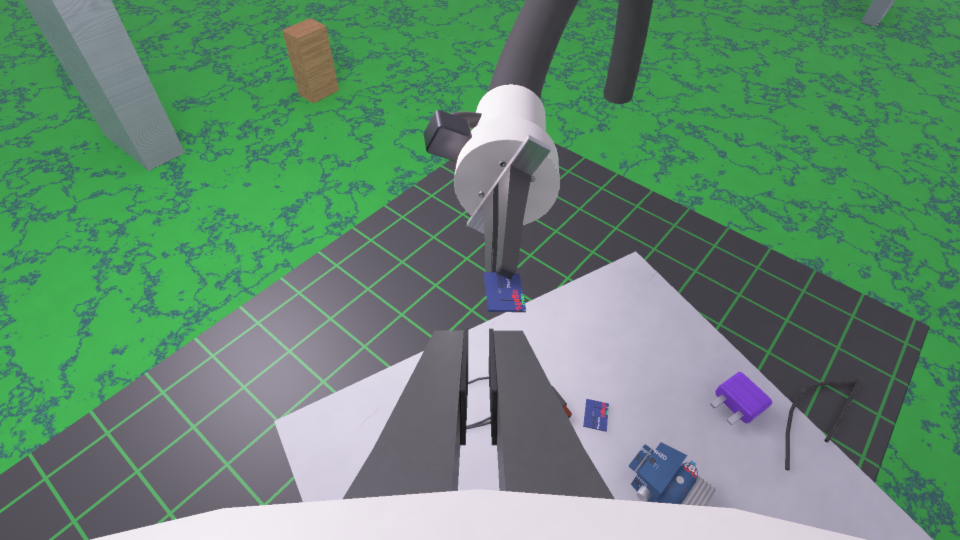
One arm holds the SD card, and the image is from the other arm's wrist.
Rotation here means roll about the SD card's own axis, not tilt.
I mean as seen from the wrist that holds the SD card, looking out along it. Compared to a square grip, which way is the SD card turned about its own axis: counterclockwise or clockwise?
Clockwise

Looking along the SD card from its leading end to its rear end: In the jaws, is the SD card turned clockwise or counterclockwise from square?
Counterclockwise

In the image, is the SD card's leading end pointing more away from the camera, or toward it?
Toward
